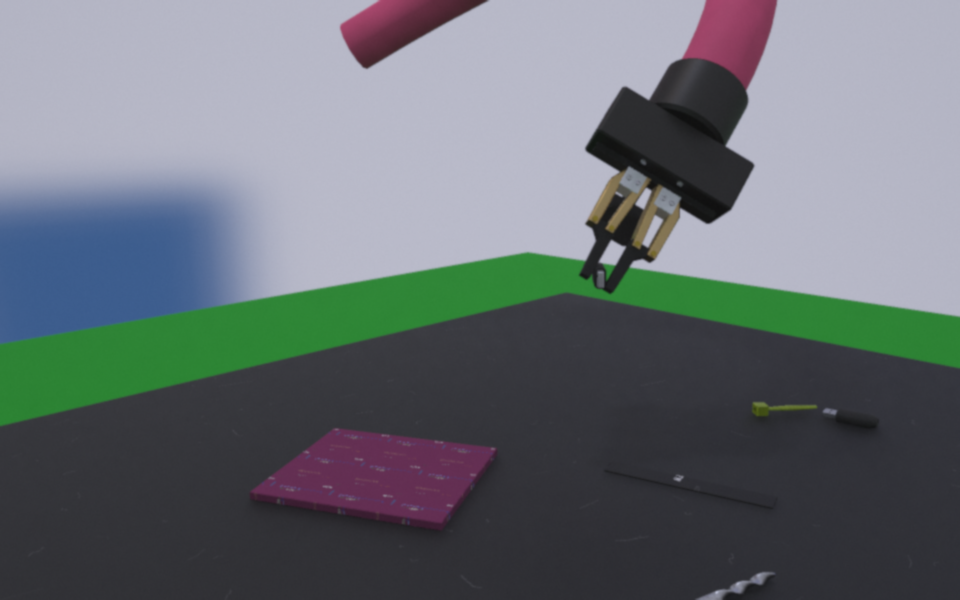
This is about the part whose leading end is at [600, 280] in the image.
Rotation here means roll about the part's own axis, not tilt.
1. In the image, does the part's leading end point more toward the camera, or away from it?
toward
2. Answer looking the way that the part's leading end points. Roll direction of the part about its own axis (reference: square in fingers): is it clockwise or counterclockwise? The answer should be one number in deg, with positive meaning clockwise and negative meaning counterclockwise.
31
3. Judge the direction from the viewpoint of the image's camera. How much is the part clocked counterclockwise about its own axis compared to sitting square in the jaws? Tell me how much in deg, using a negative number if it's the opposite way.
31
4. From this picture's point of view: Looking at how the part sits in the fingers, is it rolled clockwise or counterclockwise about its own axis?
counterclockwise
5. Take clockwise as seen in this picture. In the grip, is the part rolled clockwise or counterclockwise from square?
counterclockwise
